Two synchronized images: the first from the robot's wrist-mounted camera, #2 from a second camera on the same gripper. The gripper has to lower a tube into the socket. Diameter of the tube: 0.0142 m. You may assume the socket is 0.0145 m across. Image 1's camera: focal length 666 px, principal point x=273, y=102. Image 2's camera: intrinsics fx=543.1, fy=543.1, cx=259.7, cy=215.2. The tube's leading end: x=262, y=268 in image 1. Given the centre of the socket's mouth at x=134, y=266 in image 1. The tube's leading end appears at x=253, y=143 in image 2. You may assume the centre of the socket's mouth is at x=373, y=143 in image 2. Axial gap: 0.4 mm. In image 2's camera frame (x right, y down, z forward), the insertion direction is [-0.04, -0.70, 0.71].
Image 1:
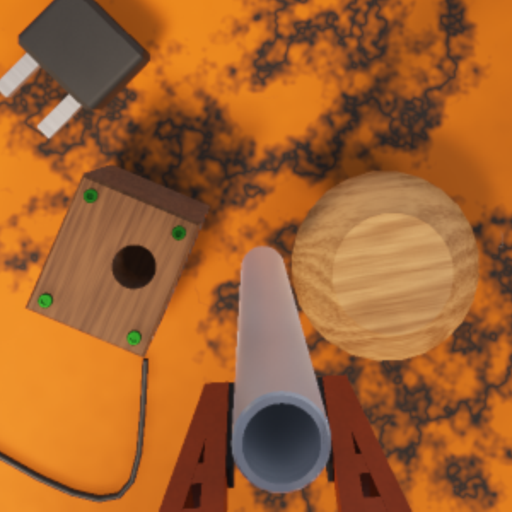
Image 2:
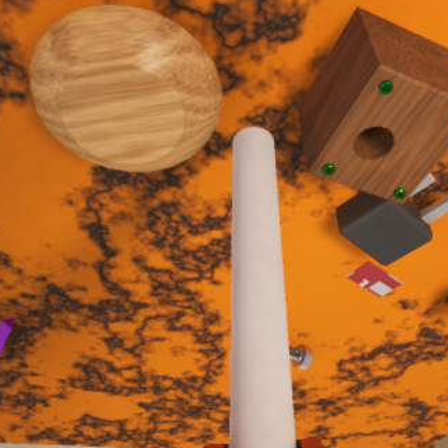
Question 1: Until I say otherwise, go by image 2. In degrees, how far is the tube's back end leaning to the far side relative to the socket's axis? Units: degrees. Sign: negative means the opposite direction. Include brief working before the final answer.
If it were straight, the tube would be seen about 37° from end-on
It's seen about 39° from end-on
Its back end leans 39 - 37 = 2° to the far side, so its tip points to the near side
So: 2

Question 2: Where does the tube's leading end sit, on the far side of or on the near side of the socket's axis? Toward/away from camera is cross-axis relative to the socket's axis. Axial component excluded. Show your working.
Image 2: tip at x=253, y=143, socket at x=373, y=143
Image 1: tip at x=262, y=268, socket at x=134, y=266
Let g be the gap along the axis, d the offset away from image 2's camera, and s the offset to the right in image 2
s ≈ -40.7 mm
In image 2 it looks -13.0 mm out along the axis: 0.64 g + 0.76 d + 0.13 s = -13.0
In image 1 it looks -25.3 mm out along the axis: 0.28 g - 0.57 d + 0.77 s = -25.3
Solving: g = 0.3 mm, d = -10.4 mm
So: near side

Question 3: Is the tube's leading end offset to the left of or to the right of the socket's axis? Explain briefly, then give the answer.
Tip at x=253, y=143, socket at x=373, y=143
Gap along the axis ≈ 0.4 mm
Pushed straight in, it lands at x=253, y=142
Its miss has a component of 118.3 px left
Scale that way ≈ 2.91 px/mm
Offset = 118.3 / 2.91 = 40.7 mm
So: left
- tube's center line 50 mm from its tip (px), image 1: x=267, y=307
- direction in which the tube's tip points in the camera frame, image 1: [-0.04, 0.05, 1.00]
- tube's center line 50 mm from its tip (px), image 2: x=256, y=256
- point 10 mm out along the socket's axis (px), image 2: x=379, y=161
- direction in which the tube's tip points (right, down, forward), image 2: [-0.03, -0.72, 0.69]
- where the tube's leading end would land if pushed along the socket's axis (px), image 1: x=262, y=267
